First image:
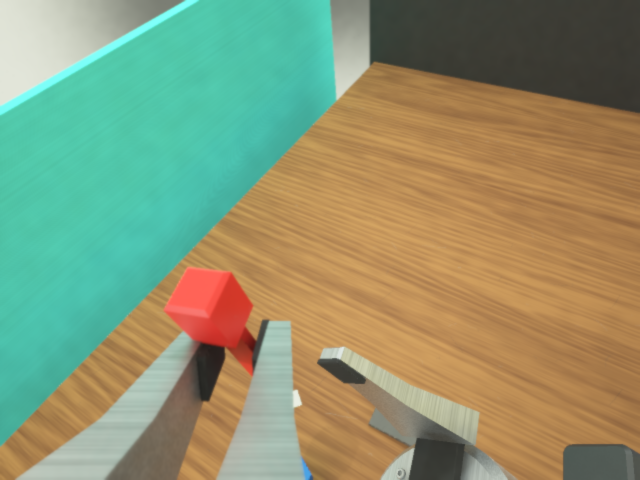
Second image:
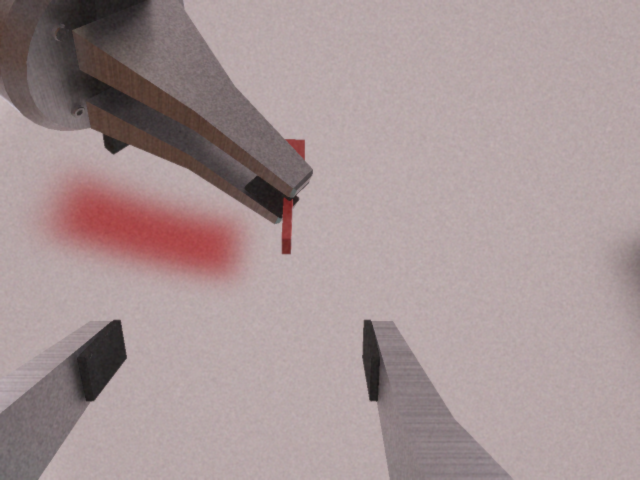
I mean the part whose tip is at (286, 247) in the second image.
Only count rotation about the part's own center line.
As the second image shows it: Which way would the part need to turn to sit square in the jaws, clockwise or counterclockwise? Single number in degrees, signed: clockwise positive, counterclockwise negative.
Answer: 16.0

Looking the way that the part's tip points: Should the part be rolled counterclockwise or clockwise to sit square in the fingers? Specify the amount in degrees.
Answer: Counterclockwise, 16.0 degrees

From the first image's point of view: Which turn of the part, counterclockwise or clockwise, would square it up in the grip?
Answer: Counterclockwise
